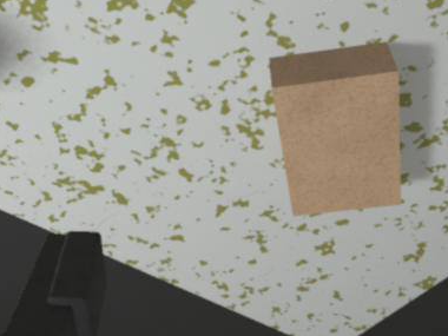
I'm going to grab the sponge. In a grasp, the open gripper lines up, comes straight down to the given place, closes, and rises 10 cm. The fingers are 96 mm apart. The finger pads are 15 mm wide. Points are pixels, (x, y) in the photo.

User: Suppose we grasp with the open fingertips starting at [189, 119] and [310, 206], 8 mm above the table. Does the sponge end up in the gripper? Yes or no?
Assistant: No
